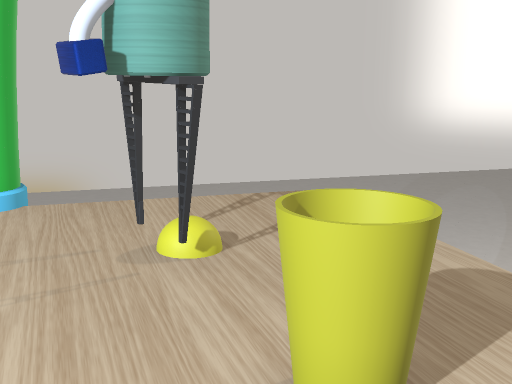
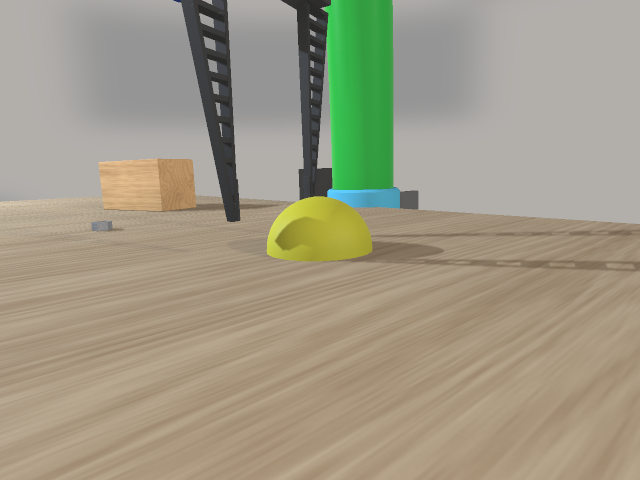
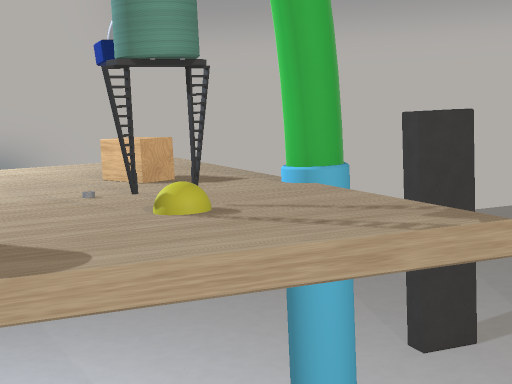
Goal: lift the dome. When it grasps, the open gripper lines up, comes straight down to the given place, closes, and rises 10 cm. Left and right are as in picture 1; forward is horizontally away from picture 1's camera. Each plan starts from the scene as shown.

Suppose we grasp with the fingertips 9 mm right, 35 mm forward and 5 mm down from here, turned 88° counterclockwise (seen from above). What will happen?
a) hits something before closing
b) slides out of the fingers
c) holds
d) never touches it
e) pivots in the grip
b

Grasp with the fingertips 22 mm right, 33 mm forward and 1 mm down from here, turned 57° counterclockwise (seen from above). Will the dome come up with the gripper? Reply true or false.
false

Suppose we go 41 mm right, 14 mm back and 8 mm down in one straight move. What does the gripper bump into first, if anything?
The dome

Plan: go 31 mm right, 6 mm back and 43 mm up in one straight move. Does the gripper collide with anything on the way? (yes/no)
no
